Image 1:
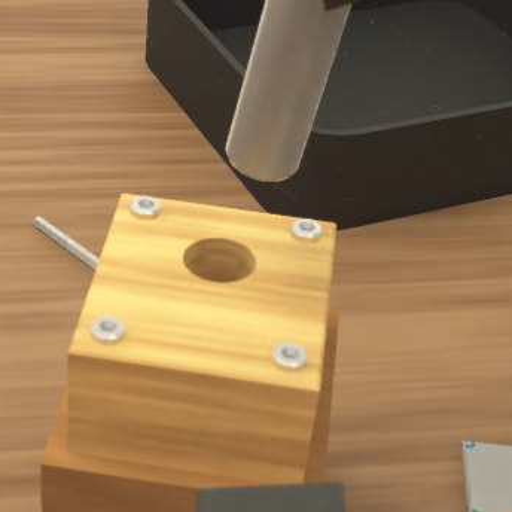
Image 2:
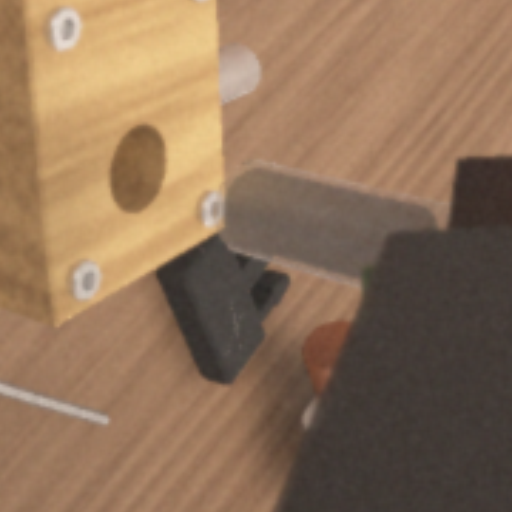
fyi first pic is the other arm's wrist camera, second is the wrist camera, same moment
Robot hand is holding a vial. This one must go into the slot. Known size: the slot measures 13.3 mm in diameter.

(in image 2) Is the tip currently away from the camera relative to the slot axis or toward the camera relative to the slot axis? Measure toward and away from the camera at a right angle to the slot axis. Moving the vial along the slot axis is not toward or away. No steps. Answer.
Toward

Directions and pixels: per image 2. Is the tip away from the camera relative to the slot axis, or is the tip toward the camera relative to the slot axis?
Toward
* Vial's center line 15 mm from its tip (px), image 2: [330, 227]
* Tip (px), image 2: [243, 204]
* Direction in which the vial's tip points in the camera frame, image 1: [-0.21, 0.69, 0.69]
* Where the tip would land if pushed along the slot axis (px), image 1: [247, 267]
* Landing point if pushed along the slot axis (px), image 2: [115, 173]
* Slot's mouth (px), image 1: [219, 259]

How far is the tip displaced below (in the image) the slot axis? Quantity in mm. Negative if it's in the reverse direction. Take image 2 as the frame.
1.5

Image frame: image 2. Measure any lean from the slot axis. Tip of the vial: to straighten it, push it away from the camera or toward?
Toward

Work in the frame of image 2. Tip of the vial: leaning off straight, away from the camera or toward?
Away
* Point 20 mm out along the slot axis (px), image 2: [251, 195]
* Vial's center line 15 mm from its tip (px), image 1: [283, 84]
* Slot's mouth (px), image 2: [139, 169]
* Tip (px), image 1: [261, 160]
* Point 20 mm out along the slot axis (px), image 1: [229, 164]

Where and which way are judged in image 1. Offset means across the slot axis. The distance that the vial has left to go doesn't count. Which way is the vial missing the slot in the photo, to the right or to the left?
It's missing it to the right.
